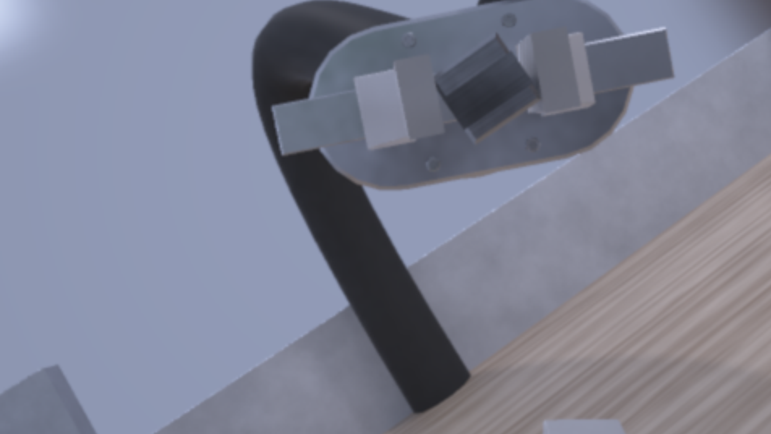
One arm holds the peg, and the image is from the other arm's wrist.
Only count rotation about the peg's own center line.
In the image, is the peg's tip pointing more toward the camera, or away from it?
Toward
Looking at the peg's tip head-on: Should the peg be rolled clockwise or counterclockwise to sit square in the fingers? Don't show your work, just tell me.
Clockwise
